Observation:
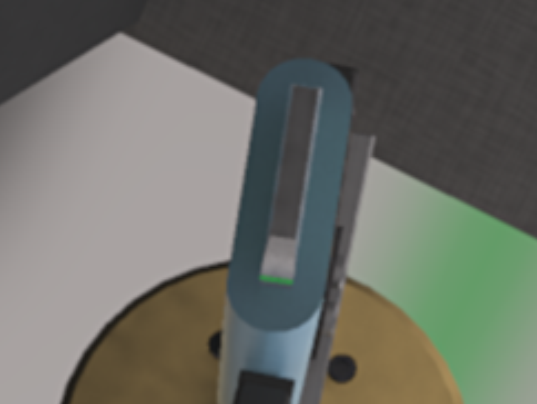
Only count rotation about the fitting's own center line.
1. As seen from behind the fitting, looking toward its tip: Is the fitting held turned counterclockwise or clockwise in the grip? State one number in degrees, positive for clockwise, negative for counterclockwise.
3

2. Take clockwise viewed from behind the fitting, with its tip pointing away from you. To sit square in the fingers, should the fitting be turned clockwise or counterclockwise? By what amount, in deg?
3° counterclockwise

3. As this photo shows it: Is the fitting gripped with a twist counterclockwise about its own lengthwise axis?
Yes
